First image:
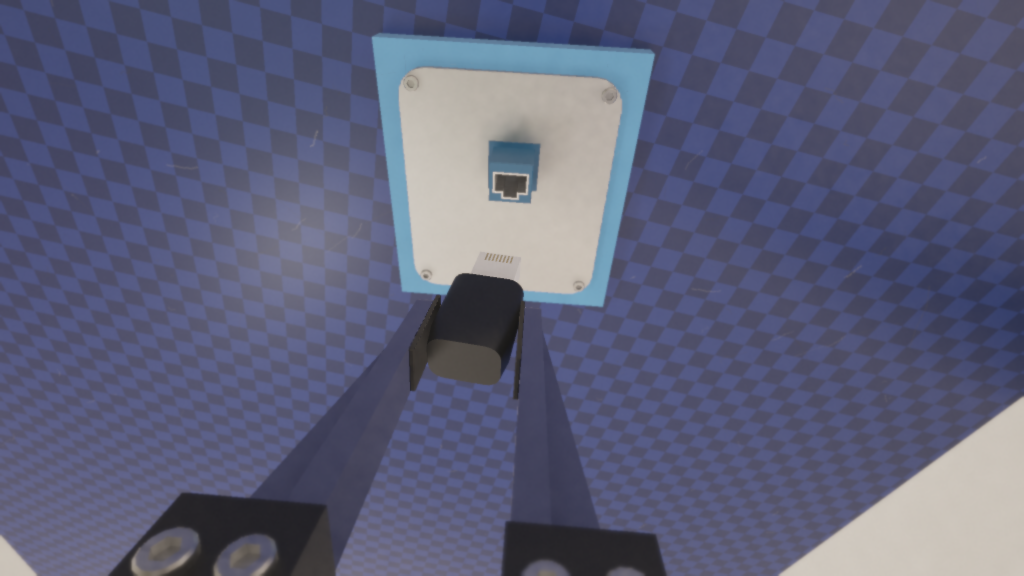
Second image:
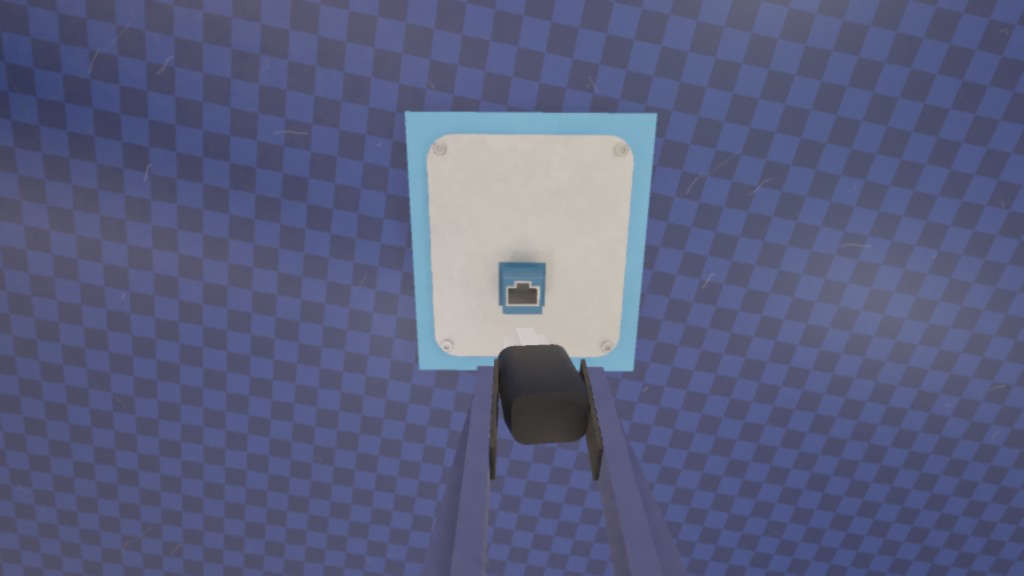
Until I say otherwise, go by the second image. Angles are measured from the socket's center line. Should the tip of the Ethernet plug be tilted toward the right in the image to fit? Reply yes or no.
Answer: yes
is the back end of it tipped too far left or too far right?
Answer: right
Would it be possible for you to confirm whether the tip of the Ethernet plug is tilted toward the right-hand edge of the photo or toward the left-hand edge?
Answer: It is tilted toward the left-hand edge.
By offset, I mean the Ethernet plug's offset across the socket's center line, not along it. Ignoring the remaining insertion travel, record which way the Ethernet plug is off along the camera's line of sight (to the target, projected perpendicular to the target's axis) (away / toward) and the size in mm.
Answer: Toward, 2 mm
